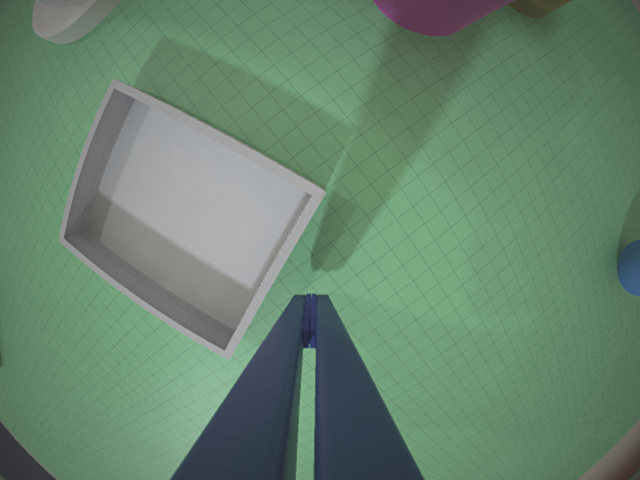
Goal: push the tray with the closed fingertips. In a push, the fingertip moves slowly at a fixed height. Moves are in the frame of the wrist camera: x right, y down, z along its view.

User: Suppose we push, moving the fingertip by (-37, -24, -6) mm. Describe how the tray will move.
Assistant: It slides along with almost no turn.
